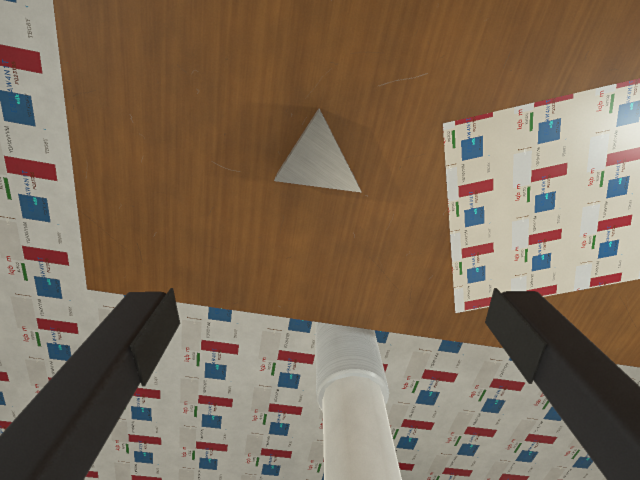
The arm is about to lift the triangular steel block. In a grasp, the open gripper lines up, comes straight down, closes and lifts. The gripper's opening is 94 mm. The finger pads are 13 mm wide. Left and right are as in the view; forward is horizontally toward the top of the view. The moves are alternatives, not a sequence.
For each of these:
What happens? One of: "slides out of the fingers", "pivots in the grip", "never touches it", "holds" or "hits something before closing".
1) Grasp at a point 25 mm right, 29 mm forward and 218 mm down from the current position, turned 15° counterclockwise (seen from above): hits something before closing
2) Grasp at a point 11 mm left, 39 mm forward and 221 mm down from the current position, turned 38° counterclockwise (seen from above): slides out of the fingers
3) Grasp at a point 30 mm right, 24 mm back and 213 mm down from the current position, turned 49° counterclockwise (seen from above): slides out of the fingers
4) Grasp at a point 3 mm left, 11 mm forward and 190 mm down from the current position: never touches it
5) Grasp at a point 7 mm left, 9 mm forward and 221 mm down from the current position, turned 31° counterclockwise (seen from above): holds
